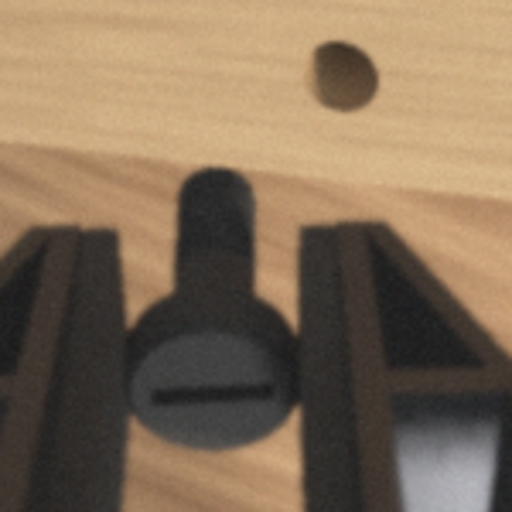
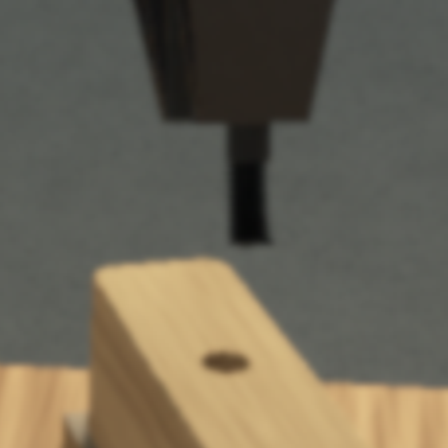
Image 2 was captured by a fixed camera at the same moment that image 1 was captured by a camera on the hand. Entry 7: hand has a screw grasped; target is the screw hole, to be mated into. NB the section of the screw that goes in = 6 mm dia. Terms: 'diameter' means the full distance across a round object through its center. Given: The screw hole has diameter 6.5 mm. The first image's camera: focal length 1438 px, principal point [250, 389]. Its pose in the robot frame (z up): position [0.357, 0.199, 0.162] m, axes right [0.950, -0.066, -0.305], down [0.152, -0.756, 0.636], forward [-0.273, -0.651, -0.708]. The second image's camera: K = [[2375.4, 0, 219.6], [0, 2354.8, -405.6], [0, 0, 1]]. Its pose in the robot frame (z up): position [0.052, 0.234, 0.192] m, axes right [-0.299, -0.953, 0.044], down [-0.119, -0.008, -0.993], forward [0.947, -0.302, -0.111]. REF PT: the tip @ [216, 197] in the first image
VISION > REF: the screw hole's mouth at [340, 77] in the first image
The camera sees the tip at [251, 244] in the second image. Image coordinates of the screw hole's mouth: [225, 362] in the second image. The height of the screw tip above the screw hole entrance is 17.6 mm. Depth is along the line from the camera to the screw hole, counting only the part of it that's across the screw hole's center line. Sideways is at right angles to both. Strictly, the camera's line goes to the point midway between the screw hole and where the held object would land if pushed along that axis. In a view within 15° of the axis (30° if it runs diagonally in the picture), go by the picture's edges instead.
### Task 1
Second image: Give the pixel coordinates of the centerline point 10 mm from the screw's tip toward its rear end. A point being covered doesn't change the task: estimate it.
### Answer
[249, 163]

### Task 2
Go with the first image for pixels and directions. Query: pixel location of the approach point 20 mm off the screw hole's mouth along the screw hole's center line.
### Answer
[268, 211]

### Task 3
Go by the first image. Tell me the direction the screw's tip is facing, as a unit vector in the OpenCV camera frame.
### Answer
[0.00, -0.67, 0.74]

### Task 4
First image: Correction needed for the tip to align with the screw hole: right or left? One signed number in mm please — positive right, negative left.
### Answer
+4

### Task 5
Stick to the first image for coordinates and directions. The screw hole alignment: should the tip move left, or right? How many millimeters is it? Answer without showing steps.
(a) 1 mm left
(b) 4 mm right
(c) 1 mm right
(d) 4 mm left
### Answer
b

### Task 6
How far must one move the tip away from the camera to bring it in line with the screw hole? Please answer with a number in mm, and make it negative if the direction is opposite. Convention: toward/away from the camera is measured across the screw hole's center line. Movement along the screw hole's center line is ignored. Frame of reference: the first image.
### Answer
-3

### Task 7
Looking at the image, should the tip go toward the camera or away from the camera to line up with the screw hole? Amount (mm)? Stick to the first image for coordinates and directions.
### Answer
3 mm toward

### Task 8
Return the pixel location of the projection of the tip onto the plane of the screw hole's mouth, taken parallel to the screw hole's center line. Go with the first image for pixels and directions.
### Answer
[284, 82]

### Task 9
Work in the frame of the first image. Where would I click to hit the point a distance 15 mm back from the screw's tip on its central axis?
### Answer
[213, 326]

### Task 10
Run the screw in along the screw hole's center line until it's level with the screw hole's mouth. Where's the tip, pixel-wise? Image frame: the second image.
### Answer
[244, 377]

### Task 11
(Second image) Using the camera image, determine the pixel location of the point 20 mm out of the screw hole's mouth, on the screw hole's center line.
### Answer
[232, 212]

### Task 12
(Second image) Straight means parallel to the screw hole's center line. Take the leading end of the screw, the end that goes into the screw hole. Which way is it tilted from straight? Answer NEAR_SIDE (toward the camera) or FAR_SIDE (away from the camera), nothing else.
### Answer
NEAR_SIDE

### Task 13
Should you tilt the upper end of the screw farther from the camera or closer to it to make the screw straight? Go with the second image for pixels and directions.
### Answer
closer

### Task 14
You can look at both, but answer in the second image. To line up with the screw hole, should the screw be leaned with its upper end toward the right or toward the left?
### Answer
Its upper end should be leaned toward the right.

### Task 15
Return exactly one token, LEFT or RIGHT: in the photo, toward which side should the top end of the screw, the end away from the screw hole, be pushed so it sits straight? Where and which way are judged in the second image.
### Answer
RIGHT
